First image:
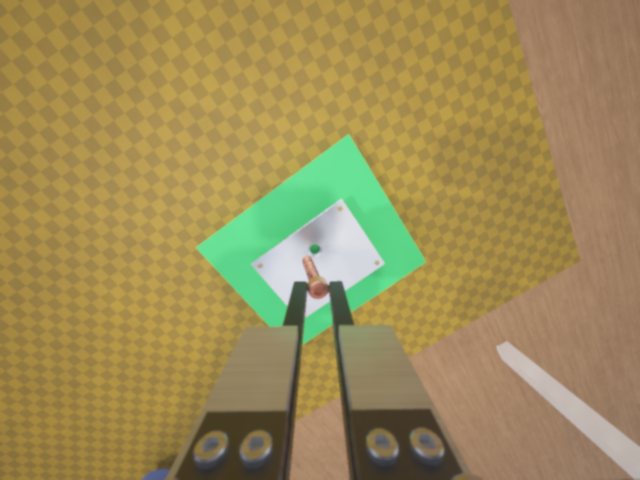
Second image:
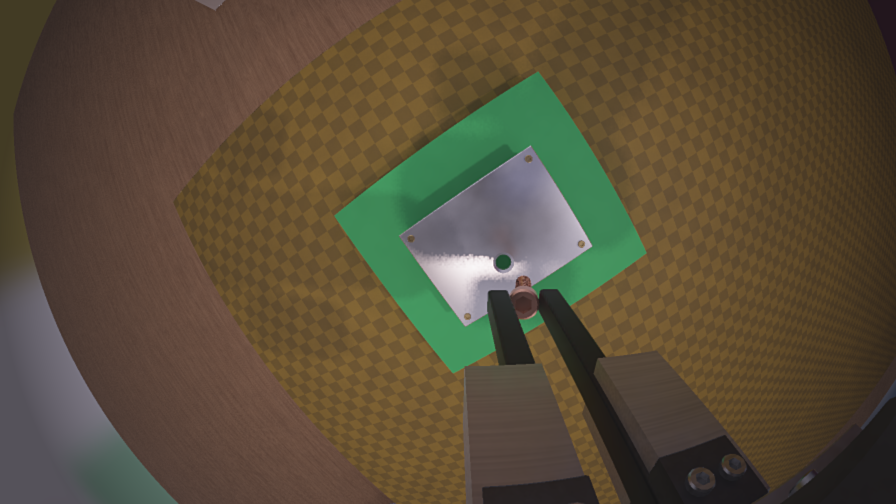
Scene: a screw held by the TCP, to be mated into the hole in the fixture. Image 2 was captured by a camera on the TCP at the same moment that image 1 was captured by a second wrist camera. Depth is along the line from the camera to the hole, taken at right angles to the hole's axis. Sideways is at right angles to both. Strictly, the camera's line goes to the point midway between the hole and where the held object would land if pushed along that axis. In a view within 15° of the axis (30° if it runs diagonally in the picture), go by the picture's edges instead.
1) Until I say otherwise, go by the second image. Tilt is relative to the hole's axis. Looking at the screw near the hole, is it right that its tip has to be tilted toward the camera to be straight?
Yes
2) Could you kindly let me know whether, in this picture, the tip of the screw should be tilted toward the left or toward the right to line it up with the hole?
The tip should be tilted toward the left.
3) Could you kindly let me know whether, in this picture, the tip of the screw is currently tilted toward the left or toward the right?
The tip is tilted toward the right.
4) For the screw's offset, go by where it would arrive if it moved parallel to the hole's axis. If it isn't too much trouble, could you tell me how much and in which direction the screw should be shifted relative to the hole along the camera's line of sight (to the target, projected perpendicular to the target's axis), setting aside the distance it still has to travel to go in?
4.7 mm toward the camera
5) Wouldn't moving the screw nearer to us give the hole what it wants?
Yes
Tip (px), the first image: [307, 260]
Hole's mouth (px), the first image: [315, 249]
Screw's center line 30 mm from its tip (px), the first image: [315, 282]
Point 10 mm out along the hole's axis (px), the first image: [316, 253]
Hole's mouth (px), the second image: [503, 262]
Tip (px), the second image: [523, 282]
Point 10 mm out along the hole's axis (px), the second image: [504, 267]
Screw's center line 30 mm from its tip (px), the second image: [523, 298]
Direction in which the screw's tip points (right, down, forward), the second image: [0.21, -0.10, 0.97]
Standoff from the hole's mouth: 29.7 mm
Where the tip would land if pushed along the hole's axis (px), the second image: [516, 266]
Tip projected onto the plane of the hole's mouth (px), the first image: [305, 247]
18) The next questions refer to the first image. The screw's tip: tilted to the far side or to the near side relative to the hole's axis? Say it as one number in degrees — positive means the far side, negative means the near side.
-7.2
